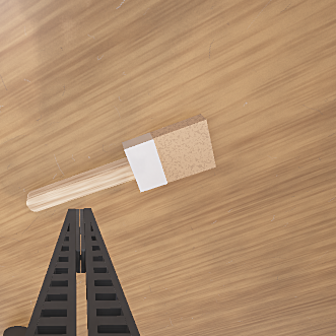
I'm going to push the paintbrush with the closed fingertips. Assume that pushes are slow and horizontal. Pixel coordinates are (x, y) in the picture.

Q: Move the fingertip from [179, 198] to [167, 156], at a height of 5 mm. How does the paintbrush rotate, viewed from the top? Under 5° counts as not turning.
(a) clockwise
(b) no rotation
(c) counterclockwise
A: c
